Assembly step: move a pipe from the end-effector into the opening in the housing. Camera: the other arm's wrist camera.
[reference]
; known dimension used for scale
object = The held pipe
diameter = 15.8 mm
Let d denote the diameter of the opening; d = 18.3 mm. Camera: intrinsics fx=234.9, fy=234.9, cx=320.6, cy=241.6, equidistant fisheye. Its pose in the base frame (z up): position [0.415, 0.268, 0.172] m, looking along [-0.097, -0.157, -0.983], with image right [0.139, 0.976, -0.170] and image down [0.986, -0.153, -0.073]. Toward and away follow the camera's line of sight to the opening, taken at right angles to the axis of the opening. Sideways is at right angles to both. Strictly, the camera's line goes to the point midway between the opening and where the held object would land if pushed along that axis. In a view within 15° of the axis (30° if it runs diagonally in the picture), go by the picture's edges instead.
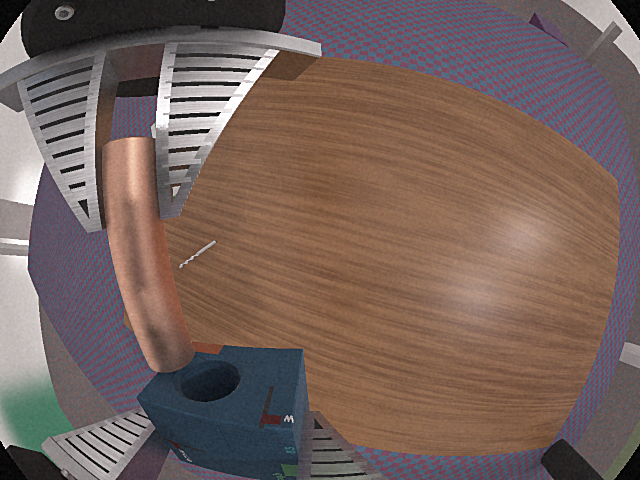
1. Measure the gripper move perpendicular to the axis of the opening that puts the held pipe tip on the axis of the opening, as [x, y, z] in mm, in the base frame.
[2.0, 13.4, 0.3]
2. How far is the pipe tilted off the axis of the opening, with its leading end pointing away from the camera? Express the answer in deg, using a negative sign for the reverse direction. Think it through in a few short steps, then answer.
If it were straight, the pipe would be seen about 59° from end-on
It's seen about 57° from end-on
Its tail end leans 59 - 57 = 2° closer to the camera, so its leading end points farther from the camera
Answer: +2
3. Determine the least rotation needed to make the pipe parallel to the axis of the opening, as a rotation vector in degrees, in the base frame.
[0, -3, 0]
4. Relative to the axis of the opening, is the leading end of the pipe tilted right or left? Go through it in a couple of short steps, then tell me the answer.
Leading end at (170, 355)
50 mm back along its center line: (131, 180)
If it were straight, that would be at (138, 180)
The difference has a component of 6.4 px left
At about 3.61 px/mm, that's 6.4 / 3.61 = 1.8 mm
Its tail end leans asin(1.8 / 50) = 2° that way, so its leading end points right
Answer: right
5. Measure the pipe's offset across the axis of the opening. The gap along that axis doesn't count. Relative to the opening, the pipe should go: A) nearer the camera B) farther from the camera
A
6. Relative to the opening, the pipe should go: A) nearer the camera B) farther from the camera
A
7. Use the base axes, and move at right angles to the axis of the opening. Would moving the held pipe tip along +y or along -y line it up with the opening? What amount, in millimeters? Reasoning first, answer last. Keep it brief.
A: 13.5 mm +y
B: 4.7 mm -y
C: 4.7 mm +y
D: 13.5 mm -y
Move right ≈ 8.5 mm, along [-0.09, 0.66, -0.74]
Move farther from the camera ≈ -10.6 mm, along [-0.26, -0.74, -0.62]
y: 8.5 × 0.66 + -10.6 × -0.74 = 13.5 mm
Answer: A
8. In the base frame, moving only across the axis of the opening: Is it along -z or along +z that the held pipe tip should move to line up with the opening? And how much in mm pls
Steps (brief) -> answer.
Move right ≈ 8.5 mm, along [-0.09, 0.66, -0.74]
Move farther from the camera ≈ -10.6 mm, along [-0.26, -0.74, -0.62]
z: 8.5 × -0.74 + -10.6 × -0.62 = 0.3 mm
Answer: 0.3 mm +z
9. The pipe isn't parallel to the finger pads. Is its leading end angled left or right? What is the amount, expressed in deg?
0°
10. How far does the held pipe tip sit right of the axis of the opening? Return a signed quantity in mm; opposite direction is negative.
-8.5
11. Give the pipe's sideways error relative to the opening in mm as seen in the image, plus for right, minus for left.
-8.5 mm
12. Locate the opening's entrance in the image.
(207, 375)
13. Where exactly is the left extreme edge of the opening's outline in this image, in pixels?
(178, 384)
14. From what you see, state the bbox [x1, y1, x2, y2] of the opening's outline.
[177, 357, 239, 398]
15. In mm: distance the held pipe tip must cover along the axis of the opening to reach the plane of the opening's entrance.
3.0 mm
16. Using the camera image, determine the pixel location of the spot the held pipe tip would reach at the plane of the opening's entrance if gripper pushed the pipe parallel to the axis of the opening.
(174, 363)
